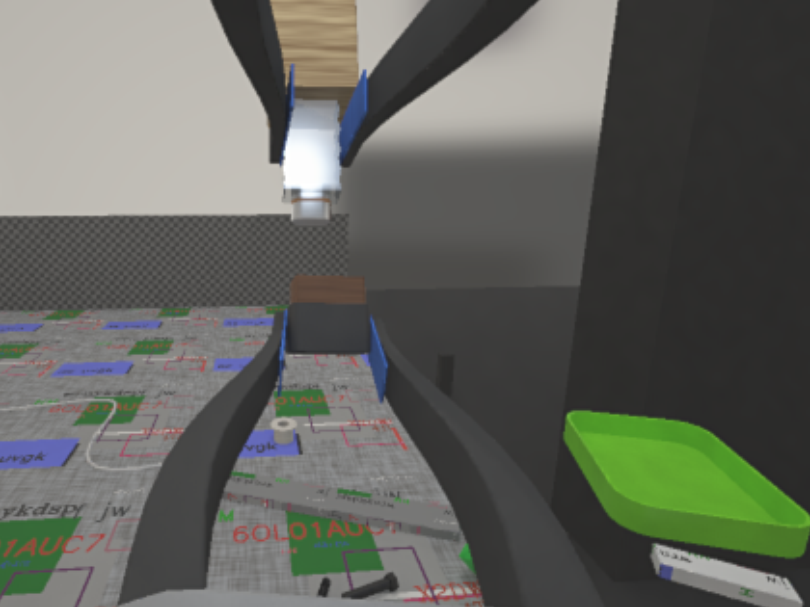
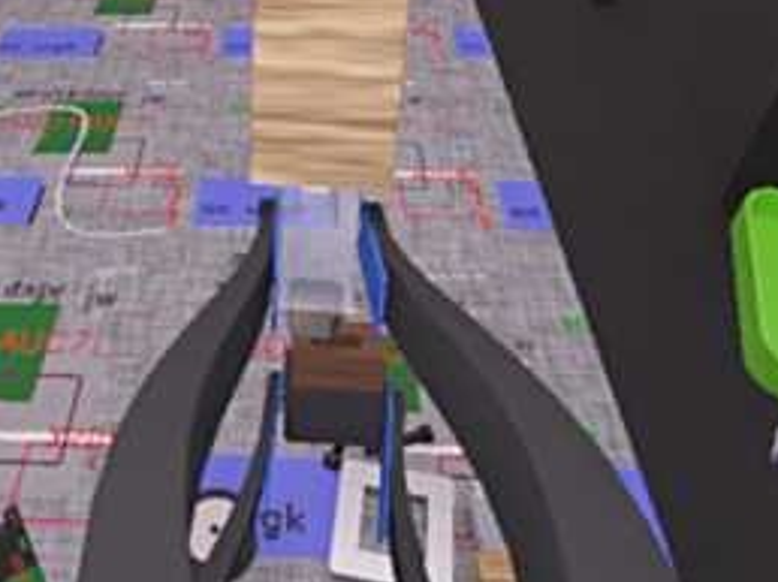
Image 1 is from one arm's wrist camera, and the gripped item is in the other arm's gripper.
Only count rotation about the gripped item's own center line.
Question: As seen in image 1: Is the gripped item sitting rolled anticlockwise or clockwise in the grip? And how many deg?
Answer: 4° anticlockwise
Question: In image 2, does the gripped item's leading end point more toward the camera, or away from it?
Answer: Away
